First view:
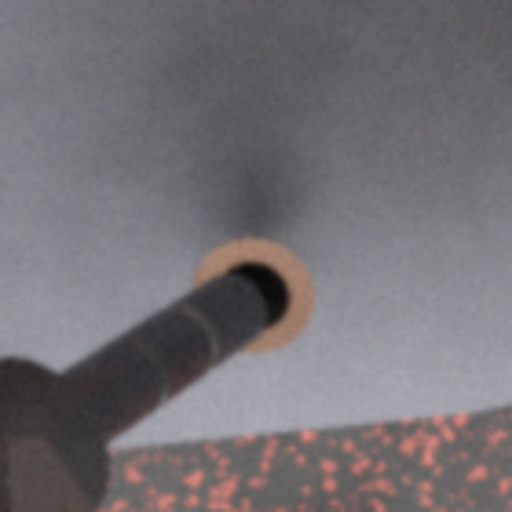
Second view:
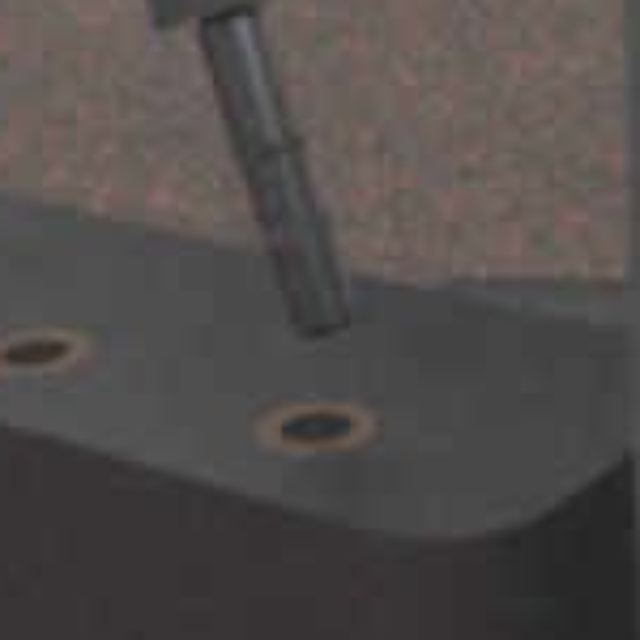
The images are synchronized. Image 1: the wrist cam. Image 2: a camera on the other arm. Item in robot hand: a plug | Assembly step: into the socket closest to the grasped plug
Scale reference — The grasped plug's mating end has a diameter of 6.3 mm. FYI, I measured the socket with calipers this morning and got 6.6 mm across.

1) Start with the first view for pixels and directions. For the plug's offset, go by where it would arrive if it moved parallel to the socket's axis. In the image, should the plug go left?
No
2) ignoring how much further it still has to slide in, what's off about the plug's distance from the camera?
it's too close
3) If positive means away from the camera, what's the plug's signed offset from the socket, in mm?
-2.0 mm
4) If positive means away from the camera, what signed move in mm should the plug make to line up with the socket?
+2.0 mm
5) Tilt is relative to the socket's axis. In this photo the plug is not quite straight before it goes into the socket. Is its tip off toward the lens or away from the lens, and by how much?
Toward the lens, 8.9°
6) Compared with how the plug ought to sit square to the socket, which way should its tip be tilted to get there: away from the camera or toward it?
Away from the camera
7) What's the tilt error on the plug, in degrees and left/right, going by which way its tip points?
18.1° right
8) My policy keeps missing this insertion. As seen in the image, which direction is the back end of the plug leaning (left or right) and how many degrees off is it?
Left, 18.1 degrees
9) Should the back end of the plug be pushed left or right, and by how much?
Right, 18.1°
